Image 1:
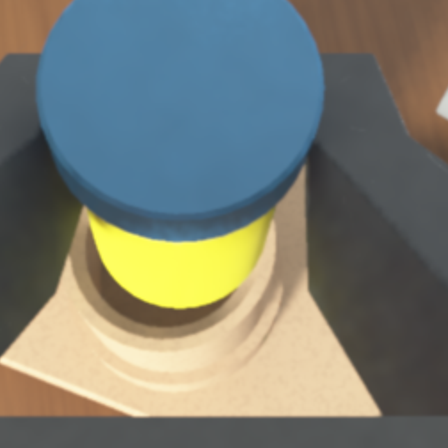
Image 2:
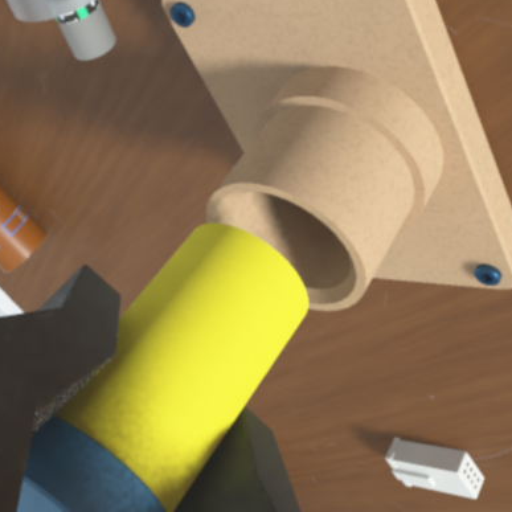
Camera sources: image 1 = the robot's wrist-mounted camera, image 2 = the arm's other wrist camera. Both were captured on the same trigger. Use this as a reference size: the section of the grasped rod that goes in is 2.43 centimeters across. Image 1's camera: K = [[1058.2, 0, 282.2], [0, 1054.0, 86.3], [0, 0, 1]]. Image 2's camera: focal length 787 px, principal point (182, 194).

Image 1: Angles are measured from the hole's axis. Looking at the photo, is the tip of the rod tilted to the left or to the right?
To the left.
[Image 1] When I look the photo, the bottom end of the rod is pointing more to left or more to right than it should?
left
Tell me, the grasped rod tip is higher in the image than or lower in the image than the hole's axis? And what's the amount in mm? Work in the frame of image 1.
0.8 mm higher
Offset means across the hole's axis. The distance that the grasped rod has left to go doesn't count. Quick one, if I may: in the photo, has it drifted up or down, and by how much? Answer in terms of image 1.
Up, 0.8 mm
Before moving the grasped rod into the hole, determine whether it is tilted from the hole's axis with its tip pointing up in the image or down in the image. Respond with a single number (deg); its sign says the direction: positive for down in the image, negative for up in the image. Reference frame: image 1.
0
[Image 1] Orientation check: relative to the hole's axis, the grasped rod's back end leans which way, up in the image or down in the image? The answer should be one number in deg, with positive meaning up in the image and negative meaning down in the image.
0
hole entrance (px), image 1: (167, 241)
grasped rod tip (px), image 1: (182, 220)
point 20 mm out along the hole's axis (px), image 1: (157, 203)
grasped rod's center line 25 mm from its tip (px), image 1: (182, 165)
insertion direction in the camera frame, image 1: [-0.04, 0.38, 0.92]
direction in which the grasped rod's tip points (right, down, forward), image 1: [-0.09, 0.38, 0.92]
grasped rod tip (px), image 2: (246, 275)
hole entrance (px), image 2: (282, 249)
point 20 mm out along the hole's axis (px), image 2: (227, 333)
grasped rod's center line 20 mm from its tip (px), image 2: (182, 360)
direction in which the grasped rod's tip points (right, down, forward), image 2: [0.56, -0.63, 0.53]
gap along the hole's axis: 8.8 mm
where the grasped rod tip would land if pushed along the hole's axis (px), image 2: (270, 240)
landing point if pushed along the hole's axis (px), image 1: (185, 236)
